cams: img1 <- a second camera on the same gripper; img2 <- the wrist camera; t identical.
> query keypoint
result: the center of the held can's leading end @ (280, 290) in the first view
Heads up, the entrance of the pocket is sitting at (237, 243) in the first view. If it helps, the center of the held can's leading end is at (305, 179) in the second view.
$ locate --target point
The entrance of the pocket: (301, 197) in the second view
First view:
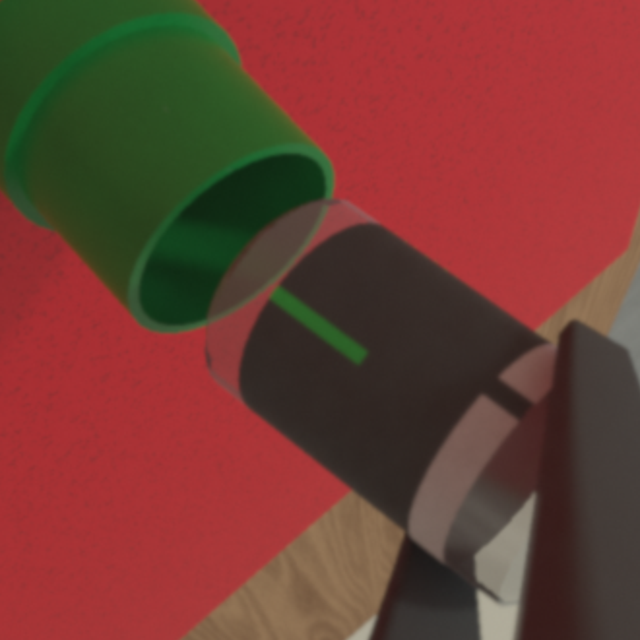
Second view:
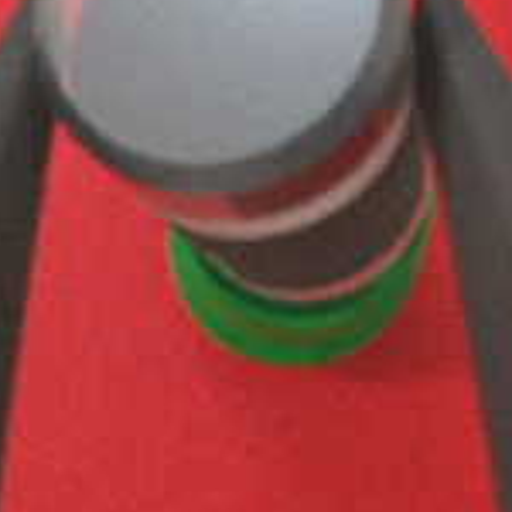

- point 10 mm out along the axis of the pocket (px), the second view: (305, 178)
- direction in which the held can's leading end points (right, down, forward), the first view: [-0.78, -0.57, 0.24]
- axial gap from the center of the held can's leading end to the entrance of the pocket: 9.8 mm
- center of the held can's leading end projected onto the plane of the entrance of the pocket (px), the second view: (301, 198)
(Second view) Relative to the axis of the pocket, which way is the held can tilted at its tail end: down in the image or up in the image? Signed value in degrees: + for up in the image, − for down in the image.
1
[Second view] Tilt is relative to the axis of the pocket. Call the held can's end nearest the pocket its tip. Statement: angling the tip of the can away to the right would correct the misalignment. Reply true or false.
false
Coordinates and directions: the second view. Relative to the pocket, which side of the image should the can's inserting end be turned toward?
Left
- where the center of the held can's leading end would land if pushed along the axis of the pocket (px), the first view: (236, 243)
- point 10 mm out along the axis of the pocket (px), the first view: (281, 291)
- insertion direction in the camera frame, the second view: [0.02, 0.42, 0.91]
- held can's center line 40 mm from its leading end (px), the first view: (498, 451)
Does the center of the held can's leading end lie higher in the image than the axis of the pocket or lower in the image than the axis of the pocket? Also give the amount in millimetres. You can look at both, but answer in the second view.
lower, 0.1 mm
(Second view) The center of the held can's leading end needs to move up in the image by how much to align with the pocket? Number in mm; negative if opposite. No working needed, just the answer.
0.1
